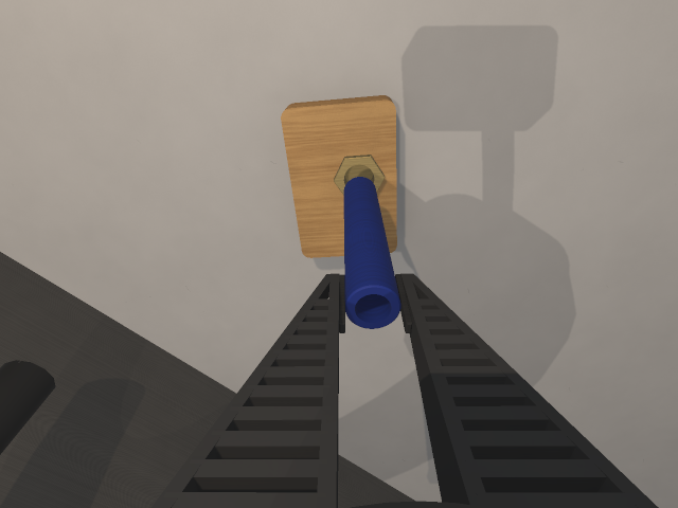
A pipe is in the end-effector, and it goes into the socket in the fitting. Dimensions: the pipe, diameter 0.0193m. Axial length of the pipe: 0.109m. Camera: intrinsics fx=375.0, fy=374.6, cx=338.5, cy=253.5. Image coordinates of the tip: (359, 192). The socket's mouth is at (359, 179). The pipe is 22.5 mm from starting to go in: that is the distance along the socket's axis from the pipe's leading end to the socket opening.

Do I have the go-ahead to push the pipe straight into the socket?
Yes. It's lined up and straight, so guide it straight in.
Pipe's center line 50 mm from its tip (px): (364, 230)
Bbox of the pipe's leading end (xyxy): [343, 176, 376, 207]
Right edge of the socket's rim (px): (374, 178)
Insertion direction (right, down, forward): [0.03, -0.51, 0.86]
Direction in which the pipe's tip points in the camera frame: [0.01, -0.51, 0.86]
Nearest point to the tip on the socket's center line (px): (359, 192)
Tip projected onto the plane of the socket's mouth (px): (359, 179)
